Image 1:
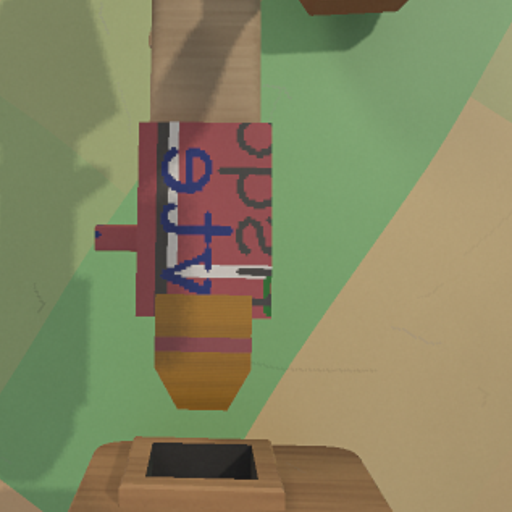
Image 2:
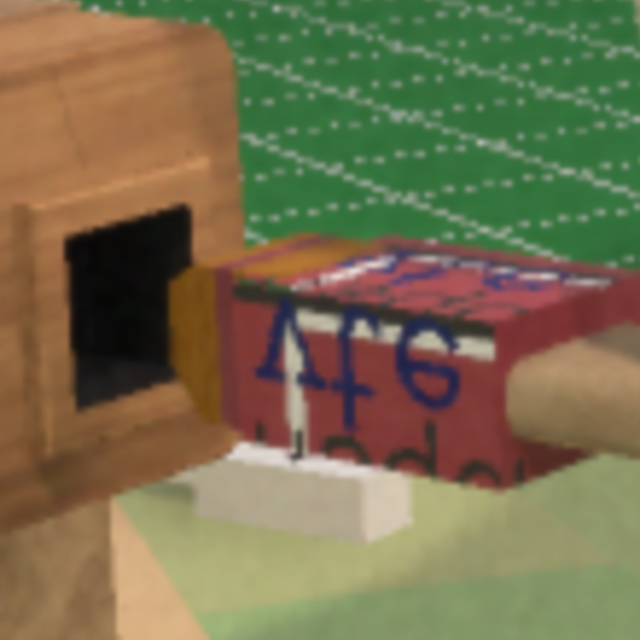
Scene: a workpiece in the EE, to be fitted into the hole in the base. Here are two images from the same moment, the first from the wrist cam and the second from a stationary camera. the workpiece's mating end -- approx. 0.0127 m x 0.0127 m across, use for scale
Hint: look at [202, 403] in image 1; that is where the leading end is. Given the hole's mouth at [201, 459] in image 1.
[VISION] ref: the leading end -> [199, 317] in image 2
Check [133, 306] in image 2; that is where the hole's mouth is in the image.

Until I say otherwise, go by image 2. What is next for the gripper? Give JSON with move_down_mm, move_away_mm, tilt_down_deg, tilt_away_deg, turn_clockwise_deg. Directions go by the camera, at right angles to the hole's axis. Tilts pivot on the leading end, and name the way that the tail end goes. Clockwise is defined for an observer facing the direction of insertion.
{"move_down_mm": 0.0, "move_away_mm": 0.0, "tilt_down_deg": 0, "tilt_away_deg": 0, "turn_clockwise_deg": 0}
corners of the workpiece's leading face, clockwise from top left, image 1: [179, 397], [225, 398], [227, 410], [177, 409]
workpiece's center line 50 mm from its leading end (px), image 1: [205, 47]
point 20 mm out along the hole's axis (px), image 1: [203, 310]
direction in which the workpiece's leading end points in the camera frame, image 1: [-0.01, 0.99, -0.11]
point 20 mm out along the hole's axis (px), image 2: [315, 336]
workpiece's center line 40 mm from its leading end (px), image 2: [592, 382]
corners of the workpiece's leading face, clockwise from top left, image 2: [167, 284], [225, 267], [230, 348], [172, 366]
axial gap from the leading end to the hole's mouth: 7.4 mm
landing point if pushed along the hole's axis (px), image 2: [133, 306]
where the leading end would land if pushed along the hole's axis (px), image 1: [201, 459]
